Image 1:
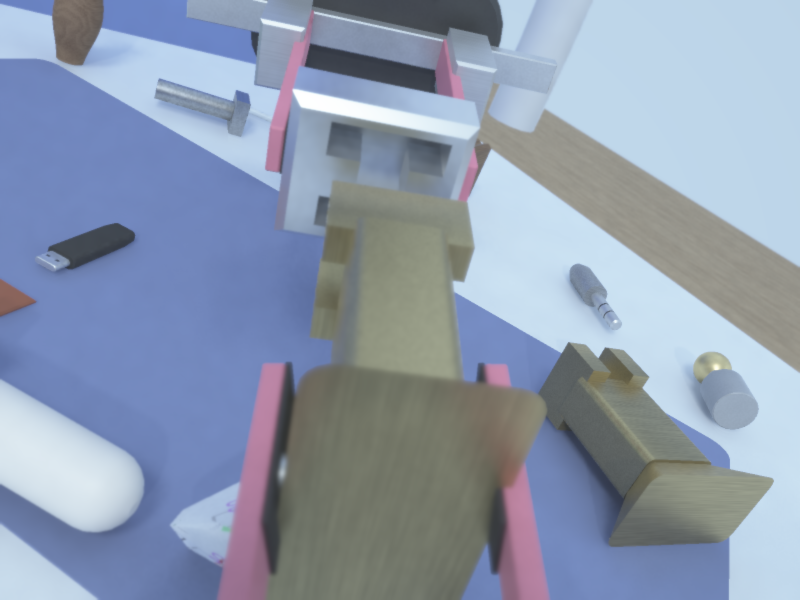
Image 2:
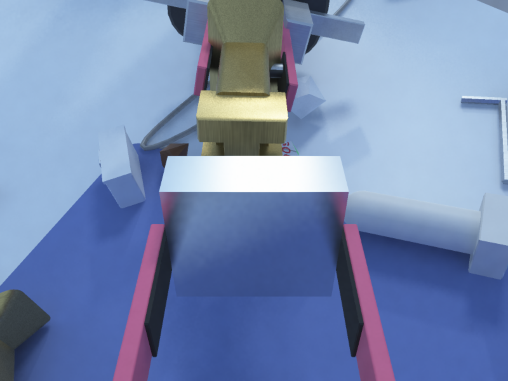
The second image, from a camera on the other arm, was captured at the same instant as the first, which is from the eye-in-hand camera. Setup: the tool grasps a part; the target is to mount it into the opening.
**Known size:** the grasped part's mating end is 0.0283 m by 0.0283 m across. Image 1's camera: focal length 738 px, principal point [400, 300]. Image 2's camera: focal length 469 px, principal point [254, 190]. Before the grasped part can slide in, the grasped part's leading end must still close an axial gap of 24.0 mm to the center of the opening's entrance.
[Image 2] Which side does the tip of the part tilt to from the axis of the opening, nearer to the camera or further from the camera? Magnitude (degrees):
0 deg
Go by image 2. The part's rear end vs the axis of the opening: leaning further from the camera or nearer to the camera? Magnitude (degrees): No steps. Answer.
0 deg
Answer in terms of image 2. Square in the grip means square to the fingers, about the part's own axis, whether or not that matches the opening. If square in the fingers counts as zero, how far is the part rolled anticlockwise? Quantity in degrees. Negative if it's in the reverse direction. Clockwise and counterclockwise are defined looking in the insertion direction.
-10
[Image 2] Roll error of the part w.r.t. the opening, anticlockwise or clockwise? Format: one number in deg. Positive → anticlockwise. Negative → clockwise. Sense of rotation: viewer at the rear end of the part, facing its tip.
1
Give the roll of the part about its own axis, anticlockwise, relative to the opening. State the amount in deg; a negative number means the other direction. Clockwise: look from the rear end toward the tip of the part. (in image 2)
1
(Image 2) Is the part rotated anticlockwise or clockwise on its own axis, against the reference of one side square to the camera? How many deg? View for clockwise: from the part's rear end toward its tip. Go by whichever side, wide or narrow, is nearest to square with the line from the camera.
1 deg clockwise
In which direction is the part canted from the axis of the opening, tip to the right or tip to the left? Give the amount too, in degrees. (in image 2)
0 deg
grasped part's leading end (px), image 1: [388, 243]
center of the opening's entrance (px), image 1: [380, 186]
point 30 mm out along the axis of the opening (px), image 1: [379, 257]
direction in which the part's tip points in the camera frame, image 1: [-0.01, -0.62, 0.78]
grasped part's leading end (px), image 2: [241, 157]
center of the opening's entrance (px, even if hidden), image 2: [246, 205]
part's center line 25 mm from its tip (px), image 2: [243, 117]
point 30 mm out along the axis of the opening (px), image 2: [247, 146]
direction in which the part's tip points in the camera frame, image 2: [0.00, 0.63, -0.77]
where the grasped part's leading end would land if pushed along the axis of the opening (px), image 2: [239, 205]
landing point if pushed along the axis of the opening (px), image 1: [388, 188]
